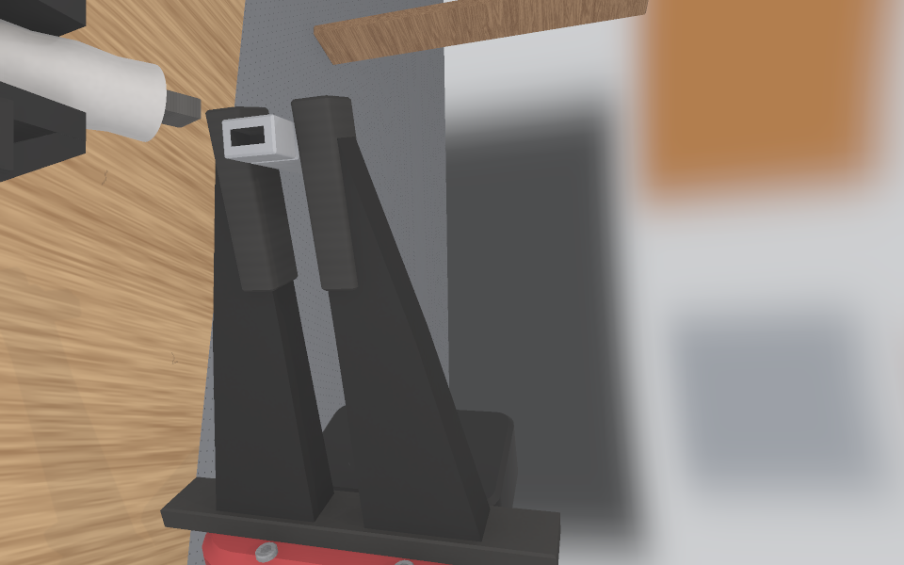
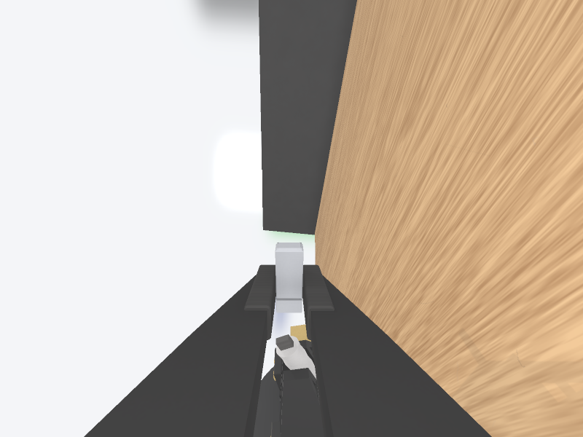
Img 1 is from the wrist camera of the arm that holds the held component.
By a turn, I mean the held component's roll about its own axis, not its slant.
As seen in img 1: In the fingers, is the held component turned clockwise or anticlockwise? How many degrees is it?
0.0°
